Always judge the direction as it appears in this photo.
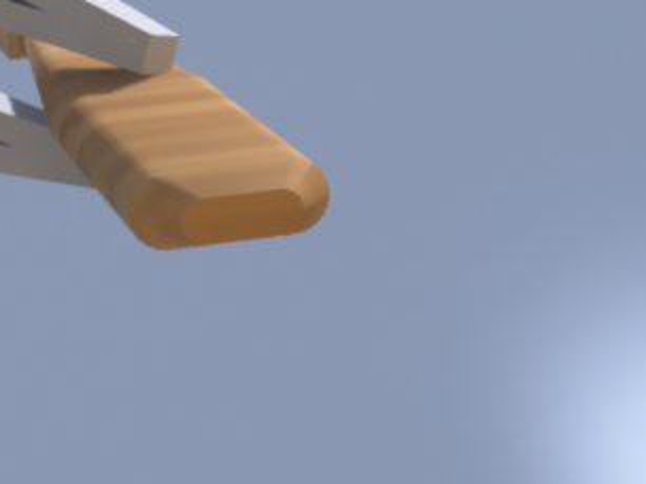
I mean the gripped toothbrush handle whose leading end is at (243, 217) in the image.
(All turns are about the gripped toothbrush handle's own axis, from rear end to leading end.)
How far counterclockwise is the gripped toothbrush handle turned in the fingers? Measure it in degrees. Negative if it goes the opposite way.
17.8
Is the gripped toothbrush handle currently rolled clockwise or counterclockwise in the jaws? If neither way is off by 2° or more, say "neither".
Counterclockwise
